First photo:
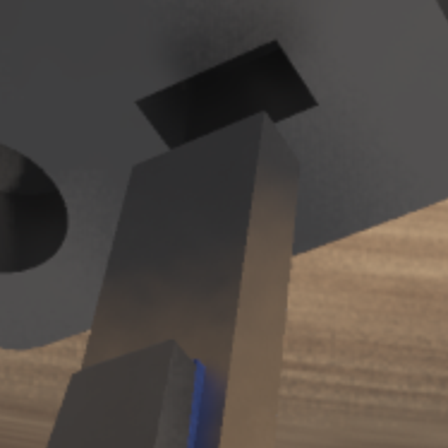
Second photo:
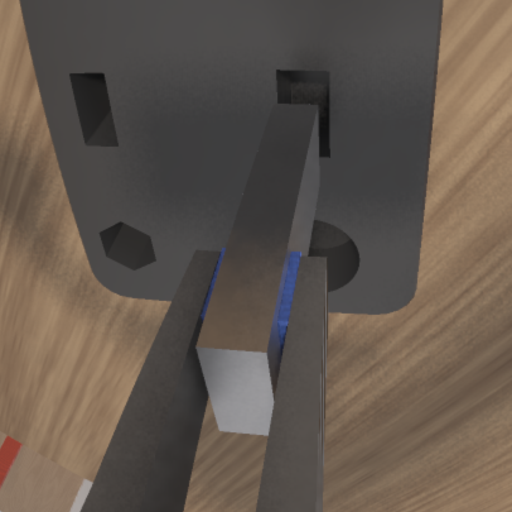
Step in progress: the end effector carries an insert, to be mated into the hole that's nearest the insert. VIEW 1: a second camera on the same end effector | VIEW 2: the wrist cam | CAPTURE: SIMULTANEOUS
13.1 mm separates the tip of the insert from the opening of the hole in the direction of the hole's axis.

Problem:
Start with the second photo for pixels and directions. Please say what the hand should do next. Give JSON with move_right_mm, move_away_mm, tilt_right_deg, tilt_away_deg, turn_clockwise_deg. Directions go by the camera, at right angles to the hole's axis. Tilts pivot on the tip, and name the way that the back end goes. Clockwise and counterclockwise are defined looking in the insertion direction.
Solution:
{"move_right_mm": -0.3, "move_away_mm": 0.0, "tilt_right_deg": 0, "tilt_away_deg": 0, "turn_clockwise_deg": 0}
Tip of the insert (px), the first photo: (215, 164)
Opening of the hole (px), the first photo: (225, 103)
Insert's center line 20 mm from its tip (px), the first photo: (196, 271)
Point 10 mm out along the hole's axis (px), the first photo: (217, 148)
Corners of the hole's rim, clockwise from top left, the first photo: (134, 101), (276, 38), (319, 105), (179, 162)
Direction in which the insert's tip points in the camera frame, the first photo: [0.04, -0.58, 0.81]
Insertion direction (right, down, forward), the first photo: [0.04, -0.58, 0.81]
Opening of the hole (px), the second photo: (303, 115)
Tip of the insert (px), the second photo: (297, 145)
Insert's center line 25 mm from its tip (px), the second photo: (279, 219)
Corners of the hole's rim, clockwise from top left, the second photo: (275, 69), (329, 71), (330, 157), (280, 155)
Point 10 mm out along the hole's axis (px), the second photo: (298, 137)
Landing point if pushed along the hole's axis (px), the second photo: (305, 115)
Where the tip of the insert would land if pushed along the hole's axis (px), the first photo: (226, 105)

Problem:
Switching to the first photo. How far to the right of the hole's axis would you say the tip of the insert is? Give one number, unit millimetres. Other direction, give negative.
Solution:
+0.1
